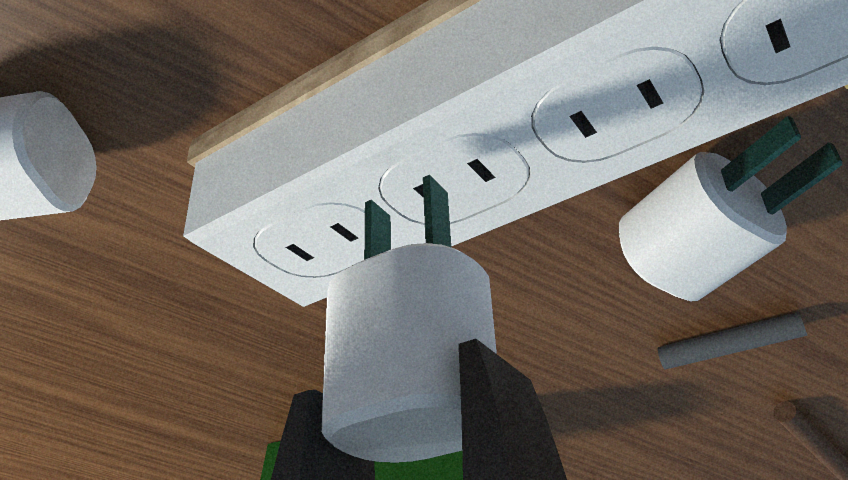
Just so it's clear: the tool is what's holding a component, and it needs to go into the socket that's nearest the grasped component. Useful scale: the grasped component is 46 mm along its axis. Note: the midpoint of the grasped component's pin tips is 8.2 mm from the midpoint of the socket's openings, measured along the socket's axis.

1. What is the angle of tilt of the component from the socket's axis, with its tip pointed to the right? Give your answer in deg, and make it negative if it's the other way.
+1

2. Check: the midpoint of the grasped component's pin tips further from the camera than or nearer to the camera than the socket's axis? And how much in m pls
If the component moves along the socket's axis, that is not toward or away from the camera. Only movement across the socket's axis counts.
0.007 m nearer

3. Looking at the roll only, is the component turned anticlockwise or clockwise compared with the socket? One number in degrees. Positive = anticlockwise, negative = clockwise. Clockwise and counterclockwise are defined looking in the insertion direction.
-2

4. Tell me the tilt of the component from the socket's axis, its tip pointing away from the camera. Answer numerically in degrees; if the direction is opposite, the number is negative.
0

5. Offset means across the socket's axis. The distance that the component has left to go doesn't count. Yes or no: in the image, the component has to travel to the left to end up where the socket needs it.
No

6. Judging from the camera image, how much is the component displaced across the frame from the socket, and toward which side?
9 mm toward the left
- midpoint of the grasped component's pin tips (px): (406, 195)
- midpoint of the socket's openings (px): (454, 183)
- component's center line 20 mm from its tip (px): (408, 288)
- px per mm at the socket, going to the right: 5.0
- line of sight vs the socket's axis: 51°
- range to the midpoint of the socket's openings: 14.9 cm
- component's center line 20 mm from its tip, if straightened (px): (409, 288)
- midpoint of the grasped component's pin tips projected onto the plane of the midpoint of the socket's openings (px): (404, 161)
